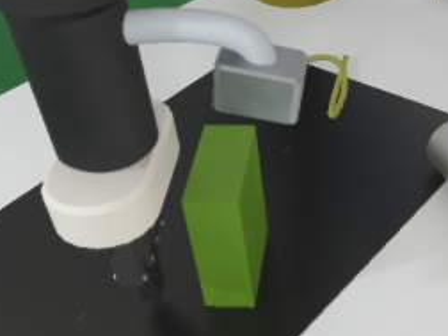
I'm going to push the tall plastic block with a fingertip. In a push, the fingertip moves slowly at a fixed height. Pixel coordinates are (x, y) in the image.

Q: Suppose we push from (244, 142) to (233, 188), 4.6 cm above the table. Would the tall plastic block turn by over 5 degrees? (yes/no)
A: no
